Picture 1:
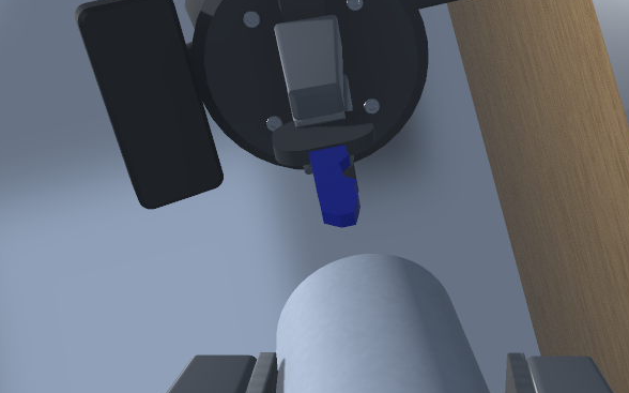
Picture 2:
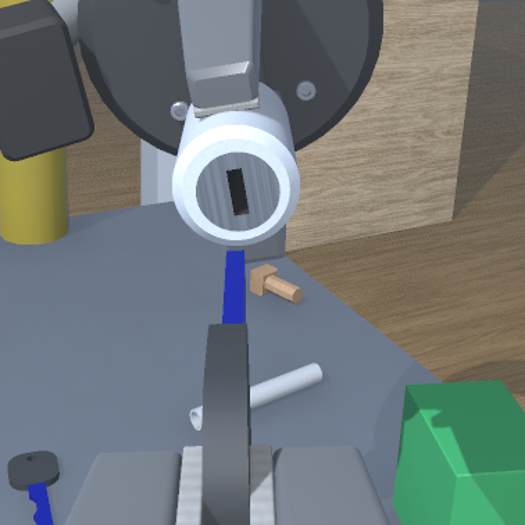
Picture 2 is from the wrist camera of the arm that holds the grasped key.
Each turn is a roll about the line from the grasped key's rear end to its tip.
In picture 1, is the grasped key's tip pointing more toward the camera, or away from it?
toward
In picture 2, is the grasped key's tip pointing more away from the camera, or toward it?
away
